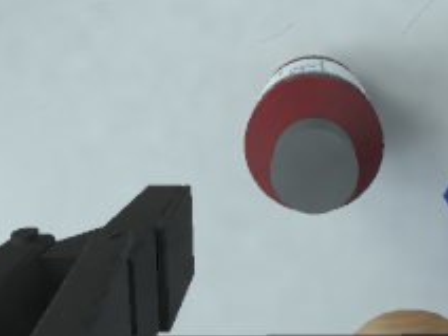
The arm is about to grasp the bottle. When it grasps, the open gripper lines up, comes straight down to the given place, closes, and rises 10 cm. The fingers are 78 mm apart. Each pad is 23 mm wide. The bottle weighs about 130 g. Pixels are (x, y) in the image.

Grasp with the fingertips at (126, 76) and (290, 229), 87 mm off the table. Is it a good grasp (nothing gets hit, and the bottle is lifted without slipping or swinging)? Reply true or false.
false
